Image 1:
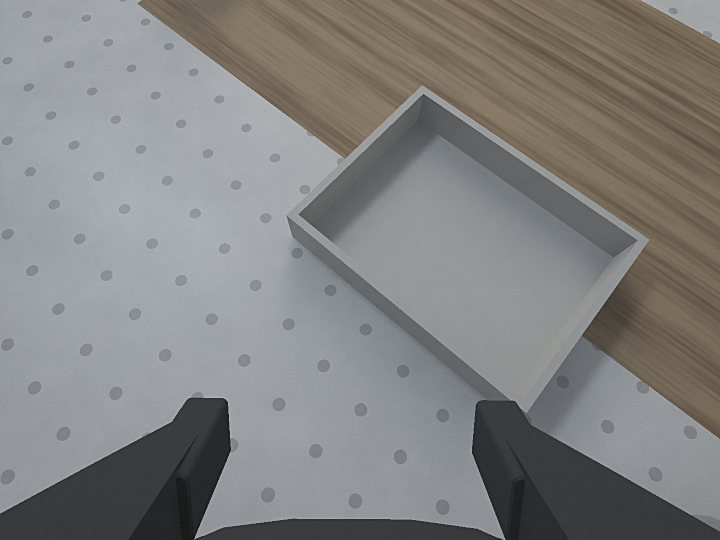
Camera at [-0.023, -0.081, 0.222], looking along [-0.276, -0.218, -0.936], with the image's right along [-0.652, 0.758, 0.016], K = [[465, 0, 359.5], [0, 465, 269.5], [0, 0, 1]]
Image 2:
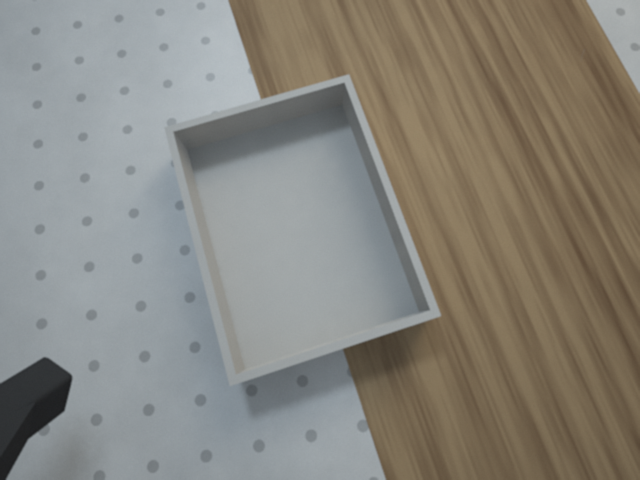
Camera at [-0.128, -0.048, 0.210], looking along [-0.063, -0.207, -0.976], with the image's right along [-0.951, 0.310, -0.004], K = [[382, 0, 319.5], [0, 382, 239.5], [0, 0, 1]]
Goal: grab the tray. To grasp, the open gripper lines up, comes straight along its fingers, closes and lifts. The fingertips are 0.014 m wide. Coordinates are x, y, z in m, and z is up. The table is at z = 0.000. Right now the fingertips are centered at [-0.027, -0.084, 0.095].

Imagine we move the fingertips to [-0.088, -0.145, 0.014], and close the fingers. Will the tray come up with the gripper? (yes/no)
yes
